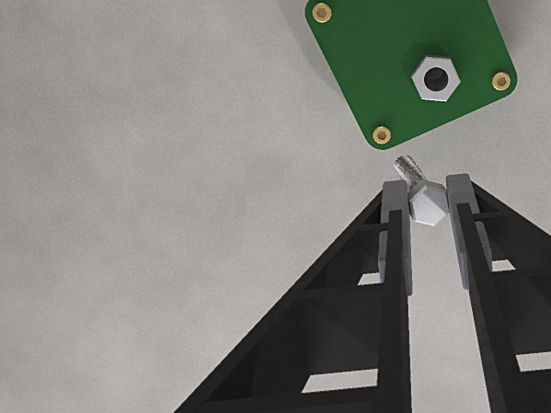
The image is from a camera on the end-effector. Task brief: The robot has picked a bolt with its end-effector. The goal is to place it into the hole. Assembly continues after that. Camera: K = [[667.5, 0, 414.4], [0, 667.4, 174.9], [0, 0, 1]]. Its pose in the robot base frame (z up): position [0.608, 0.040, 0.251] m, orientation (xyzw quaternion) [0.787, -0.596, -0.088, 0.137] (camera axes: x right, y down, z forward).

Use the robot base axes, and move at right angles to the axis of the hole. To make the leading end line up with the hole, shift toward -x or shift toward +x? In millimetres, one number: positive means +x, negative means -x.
21.8

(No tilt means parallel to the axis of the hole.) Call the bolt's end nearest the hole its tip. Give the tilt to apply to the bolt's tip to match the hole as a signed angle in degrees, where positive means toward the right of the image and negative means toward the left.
+10.2°

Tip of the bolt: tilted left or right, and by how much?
Left by 10.2°

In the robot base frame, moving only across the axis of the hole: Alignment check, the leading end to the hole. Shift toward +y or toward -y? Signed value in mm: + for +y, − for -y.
-4.3

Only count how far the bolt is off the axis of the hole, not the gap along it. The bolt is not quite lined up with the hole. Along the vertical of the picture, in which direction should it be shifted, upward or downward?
Upward

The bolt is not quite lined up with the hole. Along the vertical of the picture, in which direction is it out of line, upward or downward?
Downward

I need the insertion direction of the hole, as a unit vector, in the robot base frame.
[0.00, 0.00, -1.00]

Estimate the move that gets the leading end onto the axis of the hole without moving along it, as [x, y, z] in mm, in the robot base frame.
[21.8, -4.3, 0.0]
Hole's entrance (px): (436, 79)
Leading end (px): (404, 164)
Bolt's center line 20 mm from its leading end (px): (418, 187)
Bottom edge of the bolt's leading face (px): (404, 174)
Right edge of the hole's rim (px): (448, 79)
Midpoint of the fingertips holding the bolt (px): (427, 193)
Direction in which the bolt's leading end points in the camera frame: [-0.20, -0.31, 0.93]
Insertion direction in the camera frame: [-0.02, -0.32, 0.95]

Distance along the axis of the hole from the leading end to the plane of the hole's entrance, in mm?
Hard to tell from nearly end-on: probably 8 to 30 mm. A side view would settle it.
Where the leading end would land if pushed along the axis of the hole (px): (403, 141)
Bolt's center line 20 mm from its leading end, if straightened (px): (405, 188)
